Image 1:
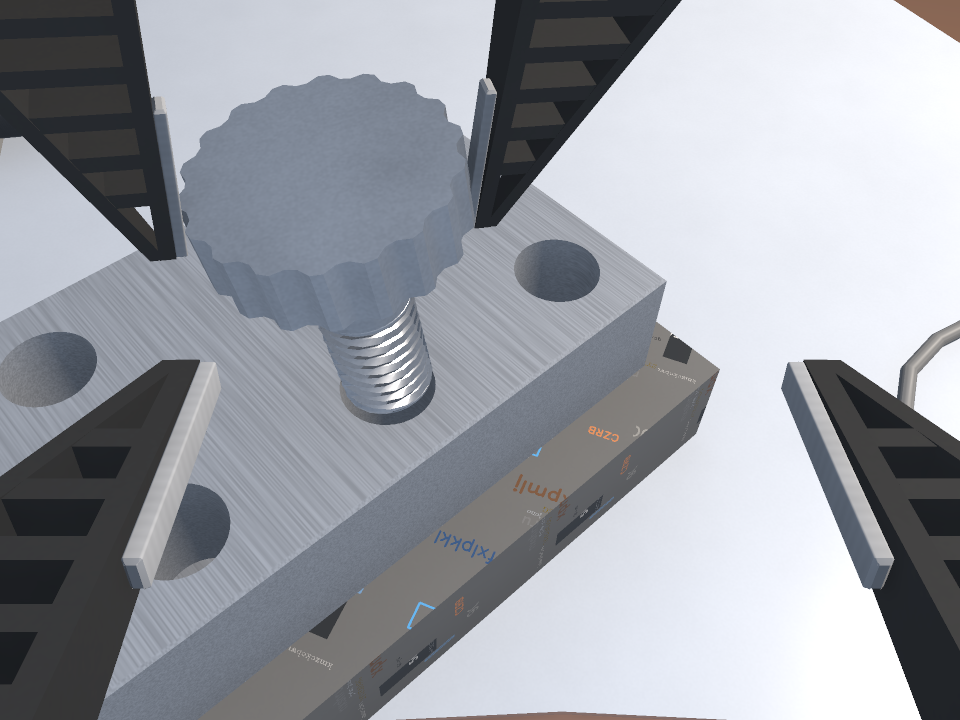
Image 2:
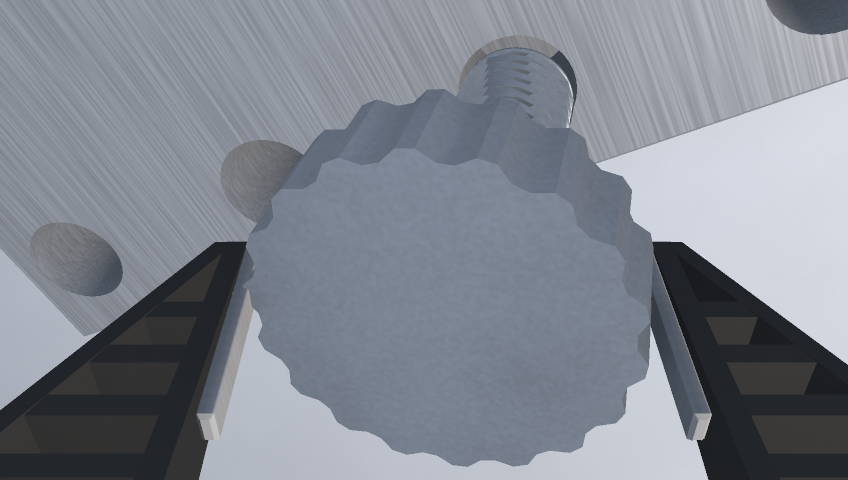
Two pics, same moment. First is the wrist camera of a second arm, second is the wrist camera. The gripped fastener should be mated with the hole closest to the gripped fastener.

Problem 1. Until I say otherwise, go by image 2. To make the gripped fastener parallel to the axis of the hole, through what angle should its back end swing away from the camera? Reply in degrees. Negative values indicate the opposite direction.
0.2
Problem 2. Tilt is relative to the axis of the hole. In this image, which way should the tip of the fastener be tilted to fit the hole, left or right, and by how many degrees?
Left, 7.6 degrees
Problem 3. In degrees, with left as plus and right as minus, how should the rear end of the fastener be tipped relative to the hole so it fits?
-7.6°
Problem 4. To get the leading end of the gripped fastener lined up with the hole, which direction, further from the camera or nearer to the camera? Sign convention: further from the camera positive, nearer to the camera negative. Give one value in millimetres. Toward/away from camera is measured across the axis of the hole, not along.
0.0
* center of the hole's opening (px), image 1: (387,385)
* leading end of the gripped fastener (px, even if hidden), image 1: (388,377)
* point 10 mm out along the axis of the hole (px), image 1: (385,356)
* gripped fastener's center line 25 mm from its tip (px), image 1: (364,304)
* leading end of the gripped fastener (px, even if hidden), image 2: (518,98)
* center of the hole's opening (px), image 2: (517,91)
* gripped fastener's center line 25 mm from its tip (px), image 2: (492,172)
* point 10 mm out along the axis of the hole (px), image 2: (515,118)
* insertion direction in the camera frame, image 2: [0.11, -0.60, 0.79]
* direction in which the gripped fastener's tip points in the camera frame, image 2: [0.24, -0.58, 0.78]
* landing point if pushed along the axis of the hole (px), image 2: (518,91)
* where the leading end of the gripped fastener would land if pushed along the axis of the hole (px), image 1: (388,384)
